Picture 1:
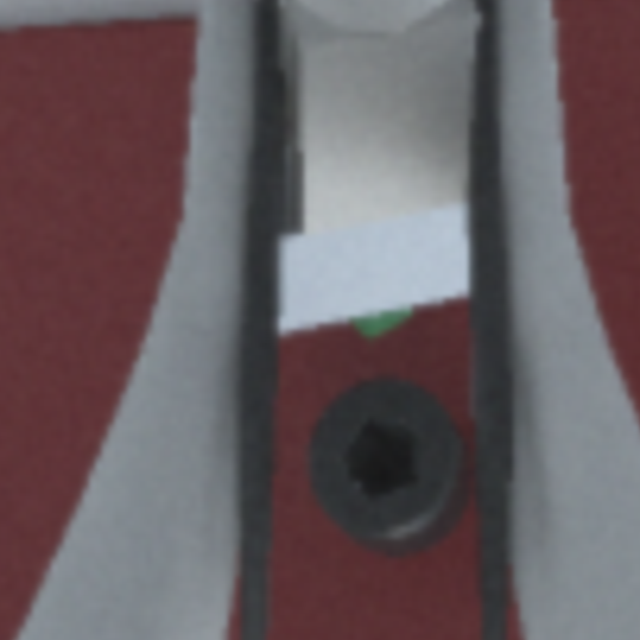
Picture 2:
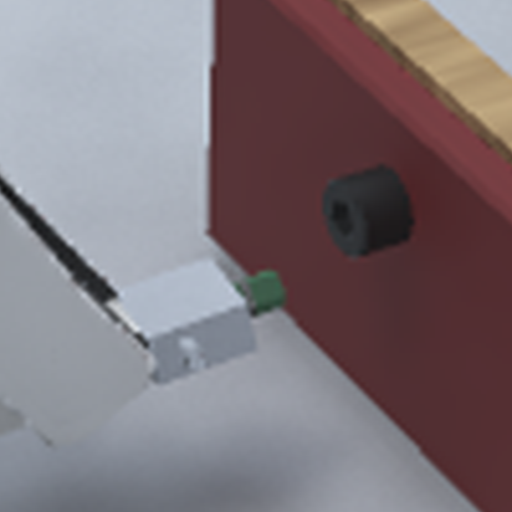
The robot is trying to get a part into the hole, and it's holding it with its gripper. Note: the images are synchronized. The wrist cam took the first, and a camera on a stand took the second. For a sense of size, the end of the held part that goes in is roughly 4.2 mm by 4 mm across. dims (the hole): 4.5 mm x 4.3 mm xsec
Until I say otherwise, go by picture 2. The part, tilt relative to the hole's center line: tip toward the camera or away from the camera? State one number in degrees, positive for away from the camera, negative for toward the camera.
-14.3
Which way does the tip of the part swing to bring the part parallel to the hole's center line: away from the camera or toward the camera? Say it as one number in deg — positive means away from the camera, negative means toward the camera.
+14.3
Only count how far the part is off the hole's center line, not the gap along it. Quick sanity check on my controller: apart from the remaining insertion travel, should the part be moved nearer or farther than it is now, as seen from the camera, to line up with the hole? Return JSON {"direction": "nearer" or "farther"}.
{"direction": "nearer"}
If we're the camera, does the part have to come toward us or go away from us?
toward us
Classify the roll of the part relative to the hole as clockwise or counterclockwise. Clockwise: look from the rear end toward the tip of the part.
counterclockwise
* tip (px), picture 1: [374, 301]
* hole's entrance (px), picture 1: [382, 456]
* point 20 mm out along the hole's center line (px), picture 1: [320, 382]
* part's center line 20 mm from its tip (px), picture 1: [375, 135]
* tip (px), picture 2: [279, 286]
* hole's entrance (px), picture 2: [341, 219]
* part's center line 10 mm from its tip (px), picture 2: [192, 317]
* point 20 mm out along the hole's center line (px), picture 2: [179, 270]
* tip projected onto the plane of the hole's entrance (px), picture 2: [335, 268]
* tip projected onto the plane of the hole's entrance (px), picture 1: [393, 329]
